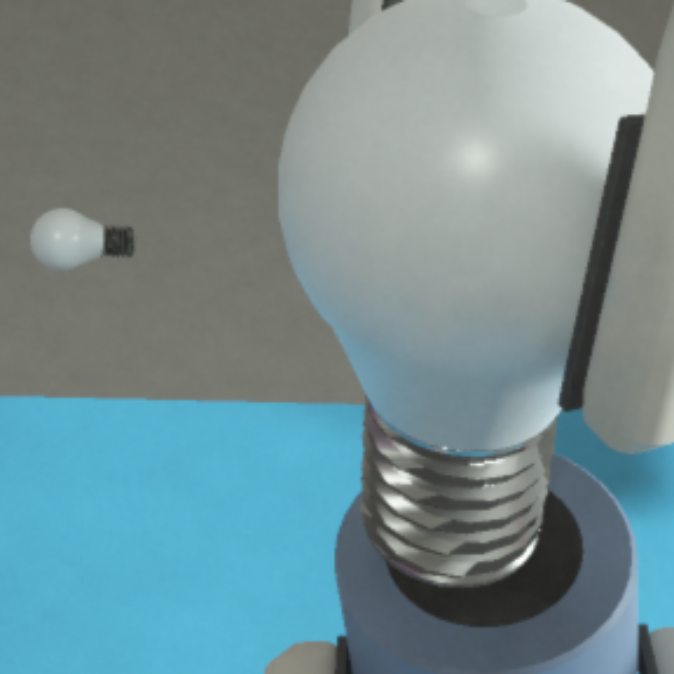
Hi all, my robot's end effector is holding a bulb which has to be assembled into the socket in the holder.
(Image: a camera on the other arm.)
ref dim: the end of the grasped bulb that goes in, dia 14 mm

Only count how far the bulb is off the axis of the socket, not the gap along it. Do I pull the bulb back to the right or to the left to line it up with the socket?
right

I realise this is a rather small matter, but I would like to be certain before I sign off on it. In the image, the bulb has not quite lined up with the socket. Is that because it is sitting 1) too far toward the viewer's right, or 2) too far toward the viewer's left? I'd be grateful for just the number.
2

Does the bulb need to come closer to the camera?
Yes.

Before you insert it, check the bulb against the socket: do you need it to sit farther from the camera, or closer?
Closer

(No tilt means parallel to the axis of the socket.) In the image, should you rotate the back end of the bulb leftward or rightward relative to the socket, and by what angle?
Leftward, 8°

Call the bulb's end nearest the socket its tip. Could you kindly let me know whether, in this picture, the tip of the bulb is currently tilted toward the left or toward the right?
The tip is tilted toward the left.
